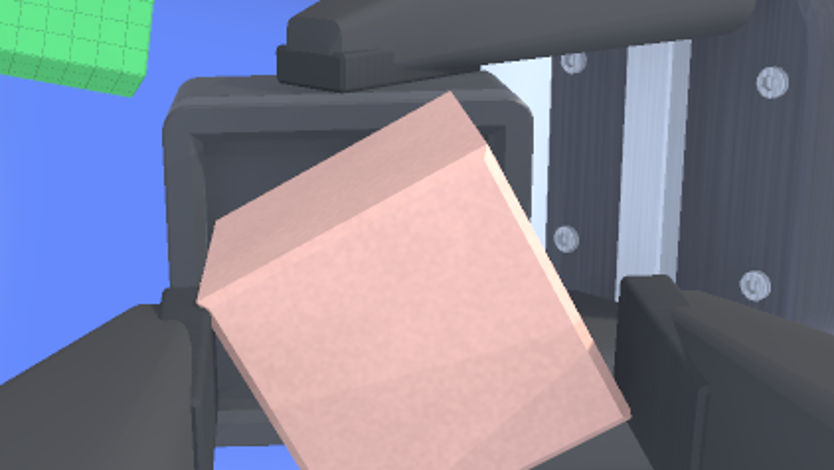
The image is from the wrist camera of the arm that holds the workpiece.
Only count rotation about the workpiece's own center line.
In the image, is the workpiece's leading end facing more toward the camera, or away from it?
away
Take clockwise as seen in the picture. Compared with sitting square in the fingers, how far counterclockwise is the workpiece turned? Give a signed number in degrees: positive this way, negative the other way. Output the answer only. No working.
+28
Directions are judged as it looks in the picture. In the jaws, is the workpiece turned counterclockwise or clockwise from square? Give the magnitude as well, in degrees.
counterclockwise, 28°
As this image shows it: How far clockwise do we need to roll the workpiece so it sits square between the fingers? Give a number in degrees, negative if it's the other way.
+28
